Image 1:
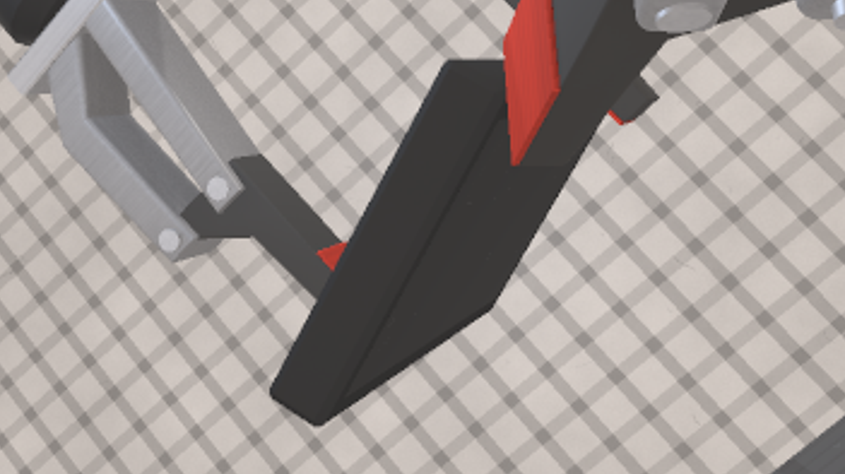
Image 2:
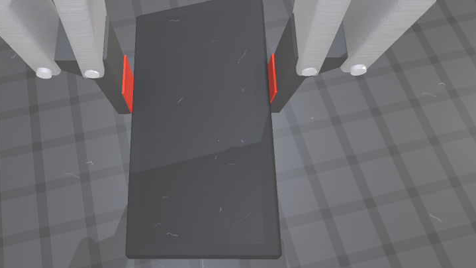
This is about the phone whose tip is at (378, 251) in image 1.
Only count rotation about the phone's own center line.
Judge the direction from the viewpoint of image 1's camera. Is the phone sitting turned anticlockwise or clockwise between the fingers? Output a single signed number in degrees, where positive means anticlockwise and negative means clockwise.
17

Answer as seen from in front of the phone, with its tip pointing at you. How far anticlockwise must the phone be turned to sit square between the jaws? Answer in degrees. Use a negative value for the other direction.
-17

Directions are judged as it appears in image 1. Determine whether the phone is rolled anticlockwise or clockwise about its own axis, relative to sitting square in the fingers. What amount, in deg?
Anticlockwise, 17°

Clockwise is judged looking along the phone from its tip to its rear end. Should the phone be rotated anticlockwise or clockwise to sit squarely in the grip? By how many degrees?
Clockwise, 17°
